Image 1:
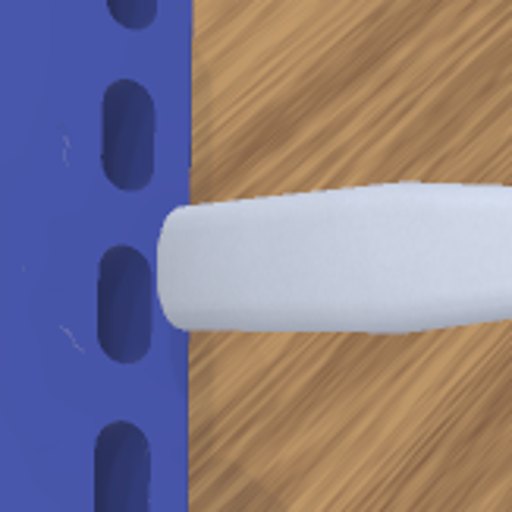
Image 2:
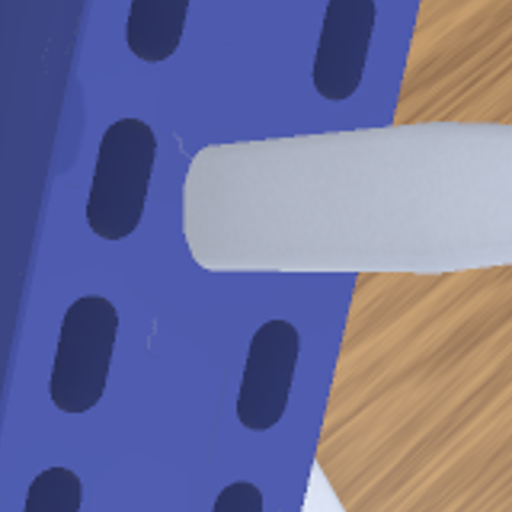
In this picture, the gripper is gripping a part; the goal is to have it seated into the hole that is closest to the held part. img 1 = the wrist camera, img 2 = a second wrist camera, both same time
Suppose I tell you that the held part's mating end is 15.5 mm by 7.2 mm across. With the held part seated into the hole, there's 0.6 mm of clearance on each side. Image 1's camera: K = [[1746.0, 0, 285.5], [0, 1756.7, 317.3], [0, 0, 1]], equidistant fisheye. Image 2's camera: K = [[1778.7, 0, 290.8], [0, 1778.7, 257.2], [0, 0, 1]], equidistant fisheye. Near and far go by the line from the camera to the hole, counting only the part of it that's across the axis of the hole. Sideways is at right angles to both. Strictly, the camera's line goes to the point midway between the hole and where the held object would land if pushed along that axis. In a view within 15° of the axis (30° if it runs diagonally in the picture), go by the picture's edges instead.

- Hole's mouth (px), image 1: (125, 304)
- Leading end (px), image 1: (172, 268)
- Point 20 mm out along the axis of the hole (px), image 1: (197, 269)
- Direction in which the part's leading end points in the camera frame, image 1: [-0.53, 0.00, 0.85]
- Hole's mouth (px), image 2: (121, 179)
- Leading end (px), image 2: (199, 208)
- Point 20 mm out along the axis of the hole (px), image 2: (189, 207)
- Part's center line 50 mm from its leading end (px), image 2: (438, 197)
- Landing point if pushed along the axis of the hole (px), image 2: (137, 183)
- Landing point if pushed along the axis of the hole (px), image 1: (108, 300)

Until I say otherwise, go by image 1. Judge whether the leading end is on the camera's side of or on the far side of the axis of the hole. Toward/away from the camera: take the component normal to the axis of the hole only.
Camera's side

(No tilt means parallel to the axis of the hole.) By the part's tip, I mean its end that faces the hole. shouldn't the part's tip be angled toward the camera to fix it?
yes

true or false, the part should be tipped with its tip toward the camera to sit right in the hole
true

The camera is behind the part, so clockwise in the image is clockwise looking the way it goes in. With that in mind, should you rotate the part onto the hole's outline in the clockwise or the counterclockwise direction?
Rotate it in the clockwise direction.

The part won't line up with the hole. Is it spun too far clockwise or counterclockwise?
It's spun 7° too far counterclockwise.

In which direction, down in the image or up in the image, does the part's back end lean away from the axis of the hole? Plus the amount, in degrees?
Down, 11 degrees

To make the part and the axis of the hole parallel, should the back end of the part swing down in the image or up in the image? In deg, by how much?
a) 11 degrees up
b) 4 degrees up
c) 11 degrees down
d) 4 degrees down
a
